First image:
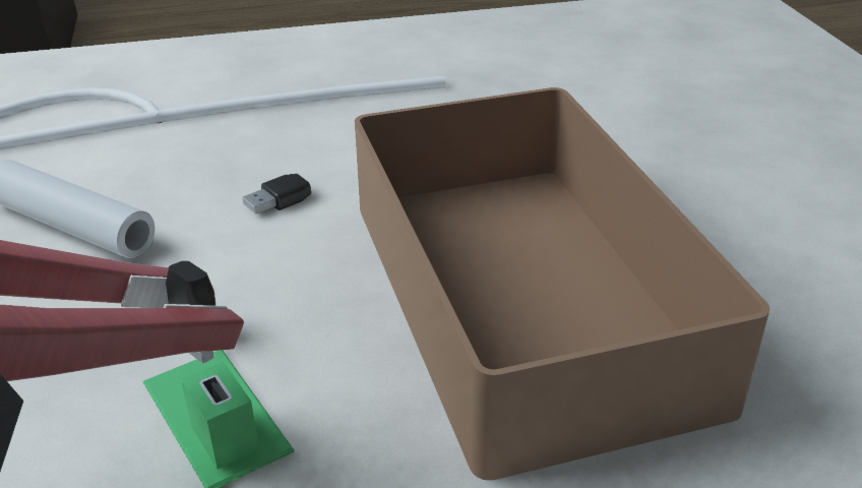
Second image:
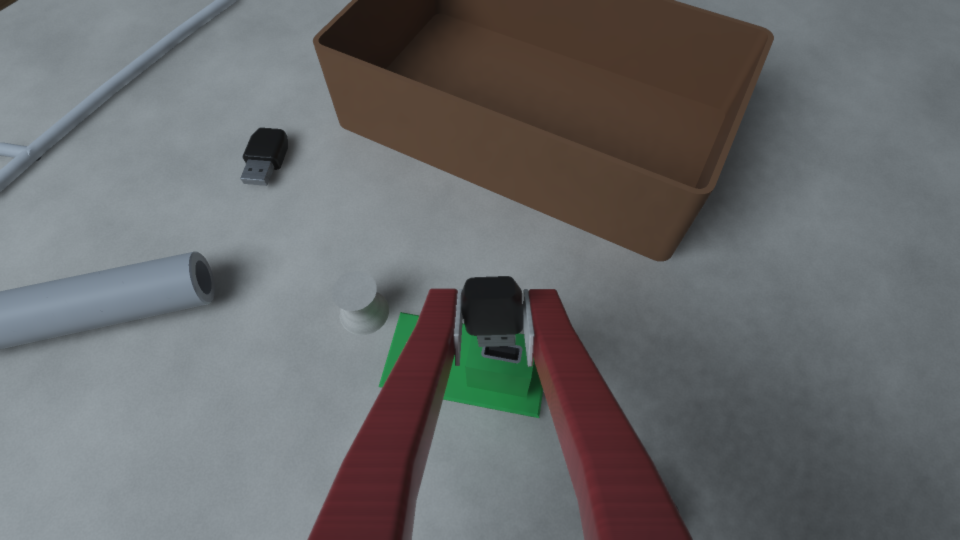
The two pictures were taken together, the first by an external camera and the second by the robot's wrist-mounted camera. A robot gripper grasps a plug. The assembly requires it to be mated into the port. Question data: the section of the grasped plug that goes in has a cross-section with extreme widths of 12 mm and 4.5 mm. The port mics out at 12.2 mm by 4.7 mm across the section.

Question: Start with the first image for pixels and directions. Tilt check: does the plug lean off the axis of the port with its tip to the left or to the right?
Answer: left
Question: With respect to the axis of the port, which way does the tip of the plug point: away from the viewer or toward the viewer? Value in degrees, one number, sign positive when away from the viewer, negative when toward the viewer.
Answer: -7.1
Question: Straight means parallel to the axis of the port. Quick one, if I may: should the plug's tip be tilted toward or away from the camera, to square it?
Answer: Away
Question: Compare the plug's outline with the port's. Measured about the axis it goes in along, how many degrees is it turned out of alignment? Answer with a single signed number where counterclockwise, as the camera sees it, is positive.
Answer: +10.8 degrees
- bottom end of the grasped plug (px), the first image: (198, 353)
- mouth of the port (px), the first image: (215, 389)
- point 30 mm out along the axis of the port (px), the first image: (202, 323)
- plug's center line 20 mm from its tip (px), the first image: (191, 302)
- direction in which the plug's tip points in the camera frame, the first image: [-0.01, 0.89, 0.46]
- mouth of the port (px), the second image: (501, 351)
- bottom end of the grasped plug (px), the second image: (497, 340)
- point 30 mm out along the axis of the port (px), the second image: (504, 317)
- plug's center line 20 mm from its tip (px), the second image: (492, 309)
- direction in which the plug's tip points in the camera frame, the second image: [0.09, 0.57, 0.81]
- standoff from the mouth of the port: 16.7 mm
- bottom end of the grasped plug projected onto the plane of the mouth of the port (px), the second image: (495, 357)
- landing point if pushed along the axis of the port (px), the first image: (206, 390)
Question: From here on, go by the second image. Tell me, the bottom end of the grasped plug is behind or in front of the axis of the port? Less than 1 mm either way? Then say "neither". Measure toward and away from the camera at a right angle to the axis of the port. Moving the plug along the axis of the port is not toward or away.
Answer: in front
